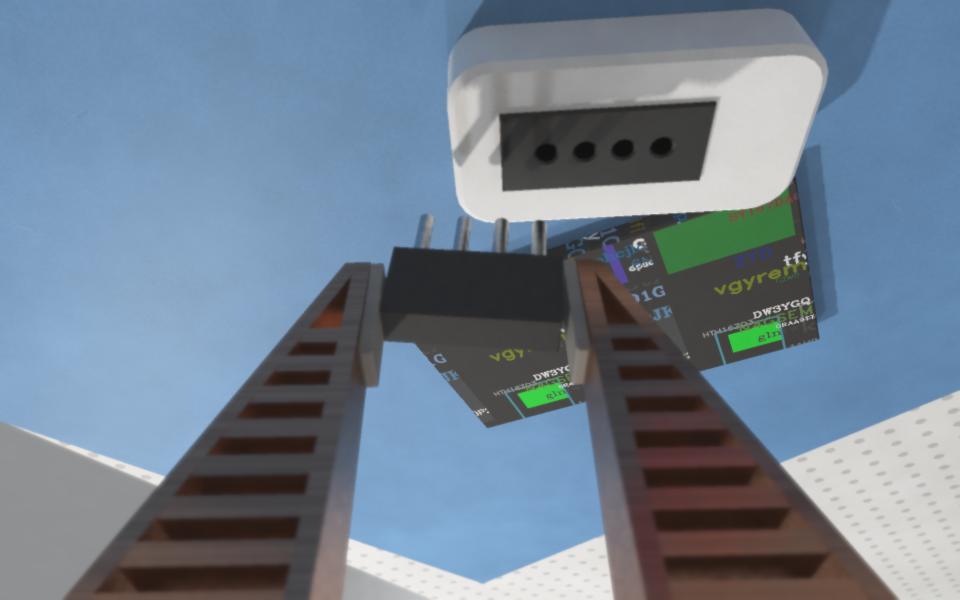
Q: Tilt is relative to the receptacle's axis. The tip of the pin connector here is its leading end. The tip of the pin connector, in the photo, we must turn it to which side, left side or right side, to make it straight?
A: left
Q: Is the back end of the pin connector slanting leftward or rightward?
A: It slants leftward.
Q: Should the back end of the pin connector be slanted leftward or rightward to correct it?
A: It should be slanted rightward.
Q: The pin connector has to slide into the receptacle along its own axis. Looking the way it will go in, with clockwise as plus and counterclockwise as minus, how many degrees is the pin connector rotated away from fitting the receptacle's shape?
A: +3.2°
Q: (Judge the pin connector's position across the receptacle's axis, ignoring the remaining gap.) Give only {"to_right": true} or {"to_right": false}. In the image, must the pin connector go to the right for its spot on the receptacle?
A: {"to_right": true}
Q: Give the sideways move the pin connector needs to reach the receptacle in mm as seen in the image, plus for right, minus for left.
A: +27 mm
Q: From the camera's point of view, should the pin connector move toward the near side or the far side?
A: Toward the near side.
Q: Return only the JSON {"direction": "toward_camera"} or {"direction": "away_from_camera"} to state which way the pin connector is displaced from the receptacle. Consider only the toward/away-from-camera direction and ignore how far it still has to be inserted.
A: {"direction": "away_from_camera"}
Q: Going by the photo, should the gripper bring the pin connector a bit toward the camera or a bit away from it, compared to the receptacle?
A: A bit toward the camera, 8 mm.
